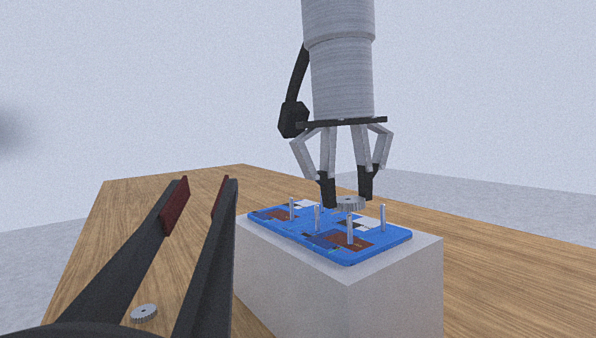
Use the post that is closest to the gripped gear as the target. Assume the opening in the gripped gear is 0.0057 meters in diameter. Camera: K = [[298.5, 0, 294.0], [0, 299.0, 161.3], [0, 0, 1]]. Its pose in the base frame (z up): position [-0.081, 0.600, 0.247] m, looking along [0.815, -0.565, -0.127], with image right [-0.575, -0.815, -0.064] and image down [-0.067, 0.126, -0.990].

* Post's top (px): (349, 214)
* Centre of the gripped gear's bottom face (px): (348, 207)
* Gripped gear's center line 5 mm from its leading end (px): (347, 201)
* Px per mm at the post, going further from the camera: 0.3
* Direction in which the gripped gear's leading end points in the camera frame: [0.08, 0.99, 0.11]
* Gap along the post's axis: 7.7 mm
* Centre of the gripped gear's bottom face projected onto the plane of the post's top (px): (348, 215)
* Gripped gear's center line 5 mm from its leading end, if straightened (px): (348, 201)
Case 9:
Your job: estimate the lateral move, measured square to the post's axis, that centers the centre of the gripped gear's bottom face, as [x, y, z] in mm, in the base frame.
[0.6, -1.4, 0.0]
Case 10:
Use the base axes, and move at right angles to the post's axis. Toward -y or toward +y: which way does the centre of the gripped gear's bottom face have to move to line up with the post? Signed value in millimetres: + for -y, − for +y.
1.4
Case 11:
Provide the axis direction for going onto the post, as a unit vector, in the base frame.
[0.00, 0.00, -1.00]
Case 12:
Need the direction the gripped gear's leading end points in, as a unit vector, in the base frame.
[-0.02, 0.00, -1.00]
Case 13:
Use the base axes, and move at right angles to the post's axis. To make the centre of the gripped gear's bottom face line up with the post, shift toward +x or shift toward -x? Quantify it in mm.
+x, 0.6 mm
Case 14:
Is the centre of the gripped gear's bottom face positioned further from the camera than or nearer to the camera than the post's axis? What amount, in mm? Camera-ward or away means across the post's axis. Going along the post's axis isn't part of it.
Unclear from this view: probably between 12.0 mm nearer and 1.0 mm further. I'd look again from closer, or from another side.
